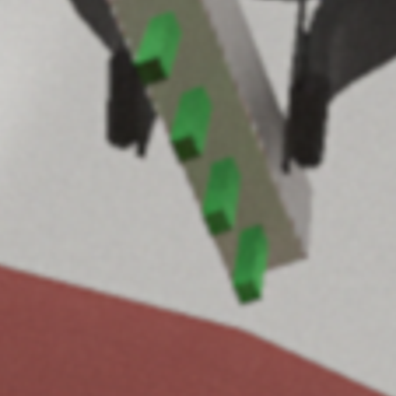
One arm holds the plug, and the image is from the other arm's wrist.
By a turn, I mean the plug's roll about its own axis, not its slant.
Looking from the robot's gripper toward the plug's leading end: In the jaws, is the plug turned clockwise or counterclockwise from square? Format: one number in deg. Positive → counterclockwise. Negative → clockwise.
-26
